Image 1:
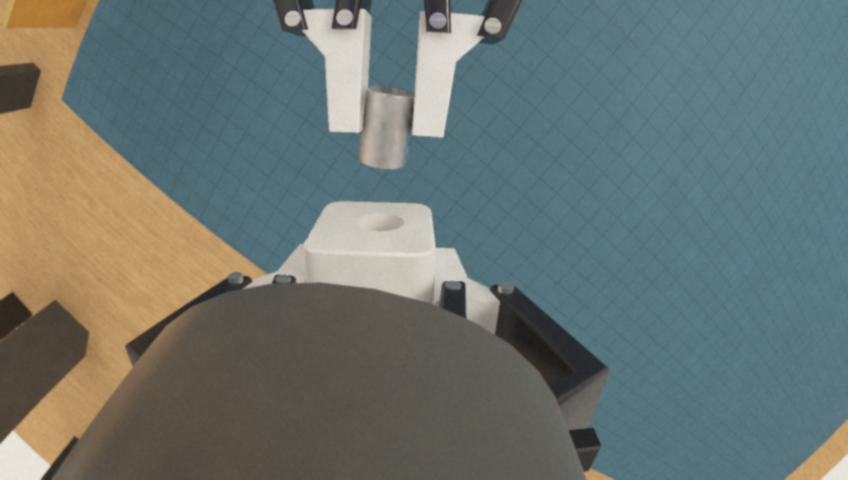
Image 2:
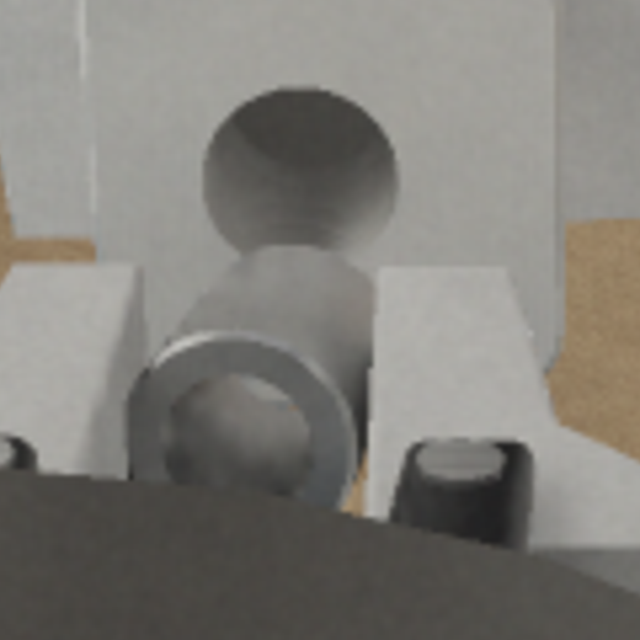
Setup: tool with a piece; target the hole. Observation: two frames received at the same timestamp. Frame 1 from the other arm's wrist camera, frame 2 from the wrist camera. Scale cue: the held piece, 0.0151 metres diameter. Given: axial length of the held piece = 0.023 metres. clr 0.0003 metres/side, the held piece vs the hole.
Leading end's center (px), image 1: (382, 159)
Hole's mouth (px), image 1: (380, 221)
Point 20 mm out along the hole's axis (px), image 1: (380, 160)
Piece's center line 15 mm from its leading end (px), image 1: (388, 114)
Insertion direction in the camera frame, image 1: [-0.04, 0.92, 0.39]
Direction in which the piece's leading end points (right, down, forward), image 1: [-0.16, 0.85, 0.49]
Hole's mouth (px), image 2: (300, 182)
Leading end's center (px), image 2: (294, 346)
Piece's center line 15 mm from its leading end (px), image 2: (258, 411)
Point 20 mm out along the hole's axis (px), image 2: (291, 275)
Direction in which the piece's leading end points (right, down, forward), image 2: [0.05, -0.18, 0.98]
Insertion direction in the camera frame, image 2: [-0.07, -0.30, 0.95]
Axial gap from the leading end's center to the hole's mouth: 18.9 mm
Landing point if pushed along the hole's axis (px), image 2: (302, 252)
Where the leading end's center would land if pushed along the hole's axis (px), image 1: (381, 215)

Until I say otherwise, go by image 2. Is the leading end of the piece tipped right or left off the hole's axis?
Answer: Right

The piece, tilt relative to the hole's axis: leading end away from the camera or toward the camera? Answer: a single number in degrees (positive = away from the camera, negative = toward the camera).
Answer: 6

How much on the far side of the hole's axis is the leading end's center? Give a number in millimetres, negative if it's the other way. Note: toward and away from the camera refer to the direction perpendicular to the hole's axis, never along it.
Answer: 5.9
